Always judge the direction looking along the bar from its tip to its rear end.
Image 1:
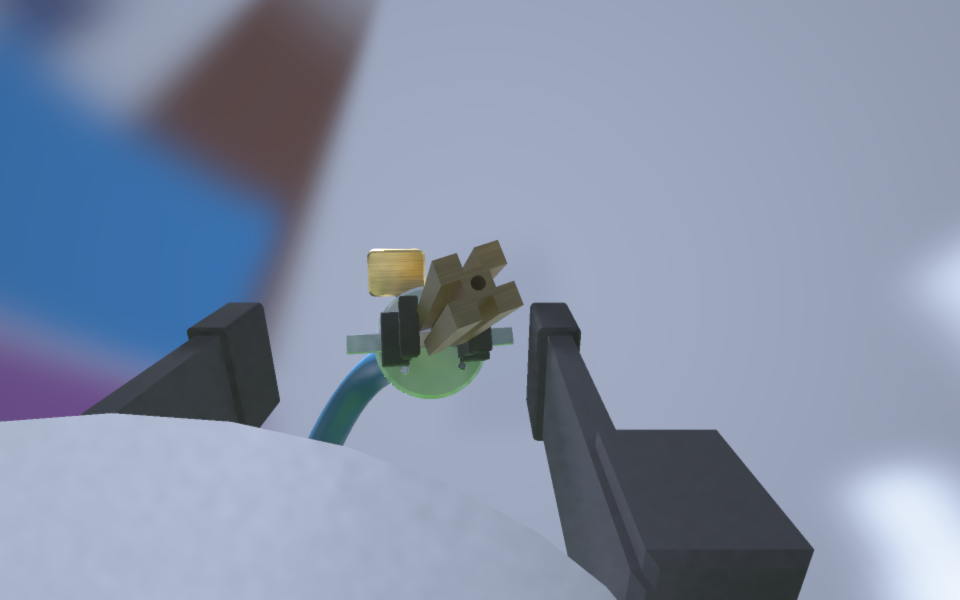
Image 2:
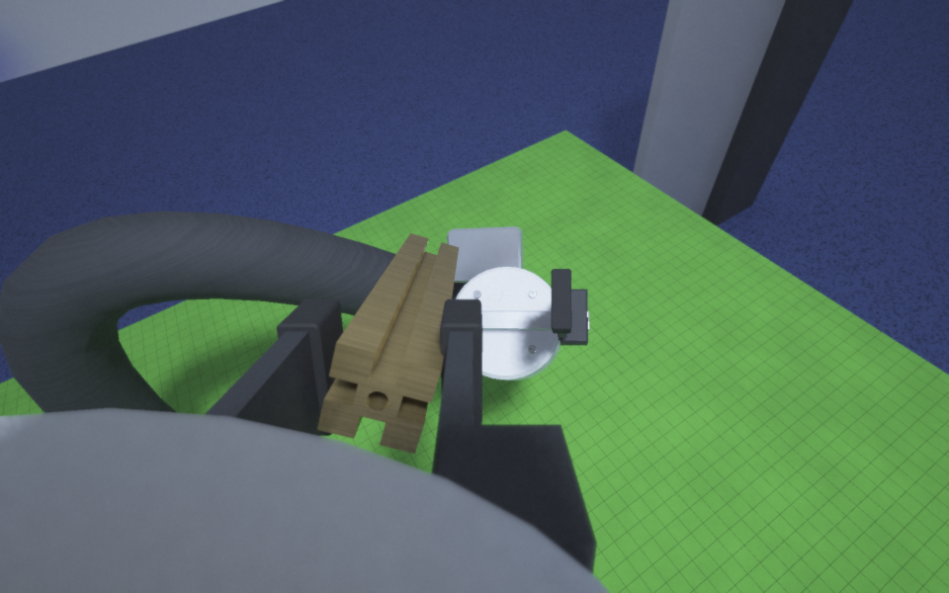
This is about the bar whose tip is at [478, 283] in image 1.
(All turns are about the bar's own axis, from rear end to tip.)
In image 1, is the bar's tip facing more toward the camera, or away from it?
Toward
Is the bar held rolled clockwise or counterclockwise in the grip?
Counterclockwise
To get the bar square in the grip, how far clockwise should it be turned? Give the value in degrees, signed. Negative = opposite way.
17
